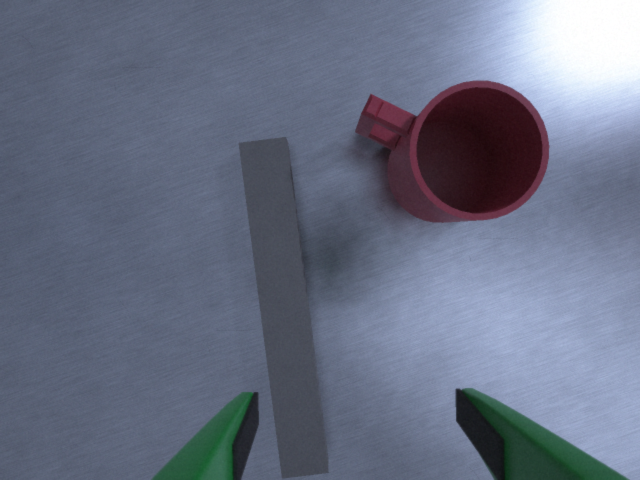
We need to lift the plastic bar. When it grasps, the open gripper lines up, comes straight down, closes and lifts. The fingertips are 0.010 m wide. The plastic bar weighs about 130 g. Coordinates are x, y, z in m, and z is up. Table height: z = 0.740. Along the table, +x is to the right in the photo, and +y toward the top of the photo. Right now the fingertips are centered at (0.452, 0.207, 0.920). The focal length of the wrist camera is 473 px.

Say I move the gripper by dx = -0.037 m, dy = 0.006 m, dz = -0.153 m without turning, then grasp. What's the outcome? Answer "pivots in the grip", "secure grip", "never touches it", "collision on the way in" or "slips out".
never touches it
